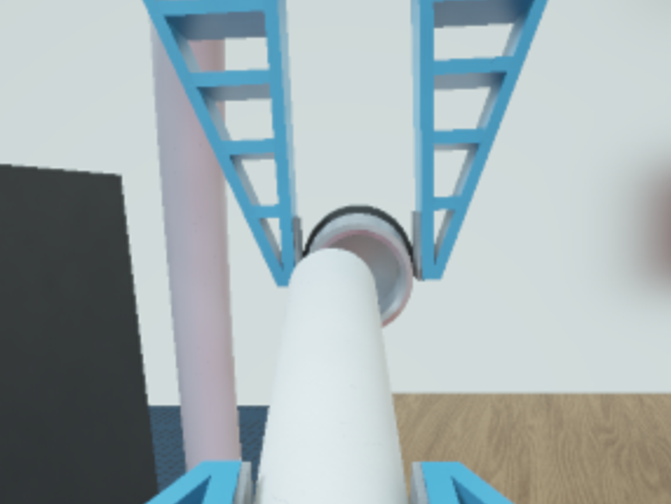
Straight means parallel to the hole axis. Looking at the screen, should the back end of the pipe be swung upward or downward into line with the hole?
upward
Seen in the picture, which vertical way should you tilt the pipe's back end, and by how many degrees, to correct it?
Up, 5°
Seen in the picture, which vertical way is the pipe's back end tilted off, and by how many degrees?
Down, 5°
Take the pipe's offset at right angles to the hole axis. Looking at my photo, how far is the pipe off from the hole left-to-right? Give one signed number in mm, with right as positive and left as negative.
-6.0 mm
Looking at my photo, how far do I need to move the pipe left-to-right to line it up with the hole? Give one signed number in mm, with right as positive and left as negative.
+6.0 mm
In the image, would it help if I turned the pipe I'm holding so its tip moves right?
Yes
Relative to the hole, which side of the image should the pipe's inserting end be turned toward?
Right
